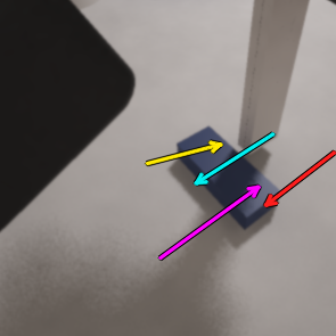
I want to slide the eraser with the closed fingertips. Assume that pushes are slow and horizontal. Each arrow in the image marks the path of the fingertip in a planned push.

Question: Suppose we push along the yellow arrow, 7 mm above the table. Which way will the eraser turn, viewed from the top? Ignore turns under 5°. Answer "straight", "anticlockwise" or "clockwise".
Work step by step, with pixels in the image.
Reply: The push goes from (147, 163) to (220, 144).
In the image, it goes mostly right.
The center of mass is at (225, 173).
The push's line passes above the center of mass.
Pushing right, above the center of mass, turns it clockwise.
Answer: clockwise
